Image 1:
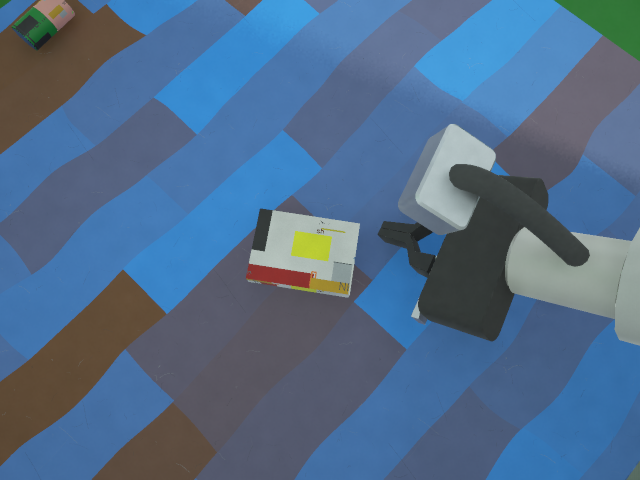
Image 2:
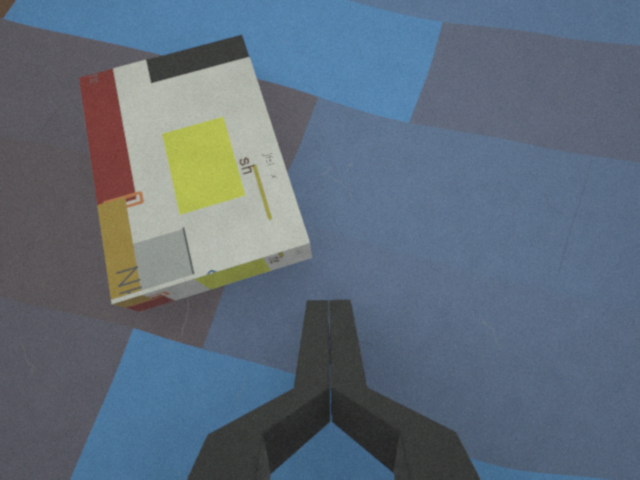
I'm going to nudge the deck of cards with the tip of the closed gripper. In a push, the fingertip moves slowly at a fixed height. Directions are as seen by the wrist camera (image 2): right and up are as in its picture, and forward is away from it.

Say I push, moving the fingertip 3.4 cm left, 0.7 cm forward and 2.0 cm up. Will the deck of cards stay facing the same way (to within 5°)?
No.

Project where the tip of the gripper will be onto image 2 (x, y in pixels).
[220, 251]

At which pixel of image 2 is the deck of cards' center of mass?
[193, 165]

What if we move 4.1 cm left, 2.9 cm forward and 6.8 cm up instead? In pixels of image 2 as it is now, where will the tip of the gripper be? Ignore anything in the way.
[217, 121]

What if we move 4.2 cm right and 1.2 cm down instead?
[468, 356]

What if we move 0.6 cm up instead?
[328, 299]

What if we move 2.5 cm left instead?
[245, 317]
